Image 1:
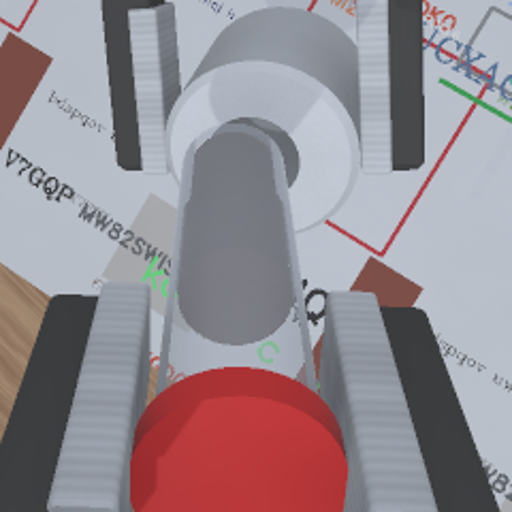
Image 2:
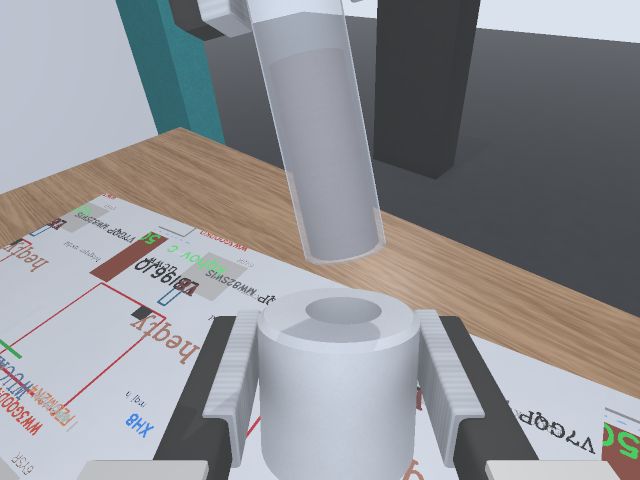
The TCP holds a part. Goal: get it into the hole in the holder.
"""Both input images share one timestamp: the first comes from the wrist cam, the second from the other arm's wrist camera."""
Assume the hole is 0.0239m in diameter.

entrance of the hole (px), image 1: (252, 160)
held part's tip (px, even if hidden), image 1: (233, 168)
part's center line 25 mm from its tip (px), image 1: (234, 221)
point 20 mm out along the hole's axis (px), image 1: (237, 199)
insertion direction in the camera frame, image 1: [0.21, -0.43, 0.88]
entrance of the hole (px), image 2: (343, 309)
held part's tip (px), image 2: (345, 252)
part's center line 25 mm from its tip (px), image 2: (327, 165)
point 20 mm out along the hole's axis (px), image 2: (344, 247)
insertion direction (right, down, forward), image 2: [0.00, 0.98, 0.19]
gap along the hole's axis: 20.2 mm
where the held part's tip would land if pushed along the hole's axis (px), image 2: (344, 319)
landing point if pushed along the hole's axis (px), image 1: (249, 130)
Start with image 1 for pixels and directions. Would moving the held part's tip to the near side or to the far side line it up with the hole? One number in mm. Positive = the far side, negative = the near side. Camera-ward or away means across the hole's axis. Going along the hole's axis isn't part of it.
7.4
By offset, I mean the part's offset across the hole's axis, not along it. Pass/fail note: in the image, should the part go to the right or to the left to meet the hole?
To the right
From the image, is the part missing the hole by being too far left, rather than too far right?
Yes
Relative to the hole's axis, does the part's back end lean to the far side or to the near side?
near side
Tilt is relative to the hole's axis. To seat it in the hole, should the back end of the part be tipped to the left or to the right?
left
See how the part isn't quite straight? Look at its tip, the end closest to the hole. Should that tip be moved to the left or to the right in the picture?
Right
